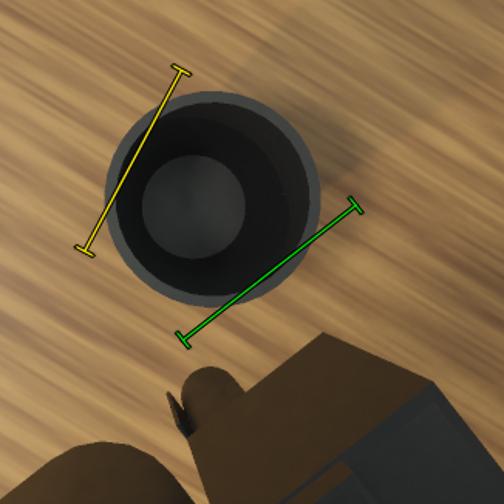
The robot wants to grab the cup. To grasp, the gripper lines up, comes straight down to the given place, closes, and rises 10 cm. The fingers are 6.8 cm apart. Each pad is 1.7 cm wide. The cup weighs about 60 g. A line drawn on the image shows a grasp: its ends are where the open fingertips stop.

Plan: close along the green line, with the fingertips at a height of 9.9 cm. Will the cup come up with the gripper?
No
